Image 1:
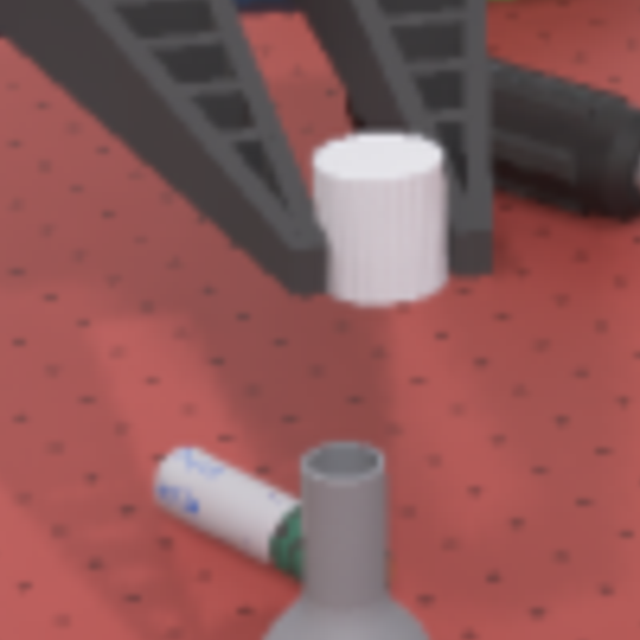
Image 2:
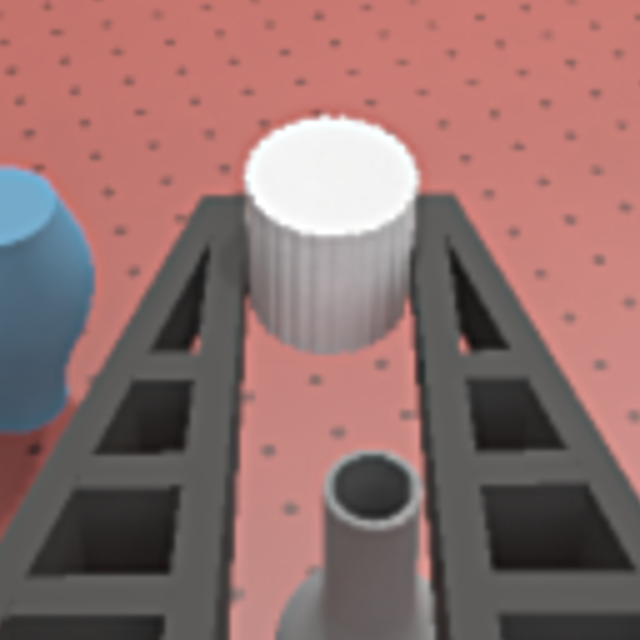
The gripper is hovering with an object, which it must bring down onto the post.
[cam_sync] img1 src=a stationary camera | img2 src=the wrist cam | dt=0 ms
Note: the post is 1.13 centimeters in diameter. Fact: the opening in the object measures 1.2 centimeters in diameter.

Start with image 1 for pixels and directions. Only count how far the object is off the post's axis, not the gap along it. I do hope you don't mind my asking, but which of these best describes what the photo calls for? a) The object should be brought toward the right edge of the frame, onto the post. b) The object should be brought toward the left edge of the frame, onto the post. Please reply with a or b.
b
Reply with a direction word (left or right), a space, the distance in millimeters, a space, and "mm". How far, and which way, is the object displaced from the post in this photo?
right 5.6 mm
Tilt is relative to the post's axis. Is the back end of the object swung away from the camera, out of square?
Yes
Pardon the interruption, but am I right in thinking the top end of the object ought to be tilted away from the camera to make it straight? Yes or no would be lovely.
No
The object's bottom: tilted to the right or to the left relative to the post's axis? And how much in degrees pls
2 degrees right
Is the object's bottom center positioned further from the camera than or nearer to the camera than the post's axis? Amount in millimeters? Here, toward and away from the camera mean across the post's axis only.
1.5 mm nearer
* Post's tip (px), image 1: [343, 461]
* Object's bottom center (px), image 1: [383, 279]
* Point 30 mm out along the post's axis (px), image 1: [339, 254]
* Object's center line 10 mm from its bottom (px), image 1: [379, 207]
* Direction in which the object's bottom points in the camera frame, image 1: [0.04, 0.98, 0.20]
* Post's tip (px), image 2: [372, 487]
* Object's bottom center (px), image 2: [328, 292]
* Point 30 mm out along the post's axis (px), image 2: [379, 290]
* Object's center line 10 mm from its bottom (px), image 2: [330, 224]
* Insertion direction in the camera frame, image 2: [0.00, 0.85, 0.52]
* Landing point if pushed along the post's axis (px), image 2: [327, 467]
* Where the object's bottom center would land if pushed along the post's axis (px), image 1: [385, 465]
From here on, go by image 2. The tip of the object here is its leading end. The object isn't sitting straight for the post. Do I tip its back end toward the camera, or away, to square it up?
Away
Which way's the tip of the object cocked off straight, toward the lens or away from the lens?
Away
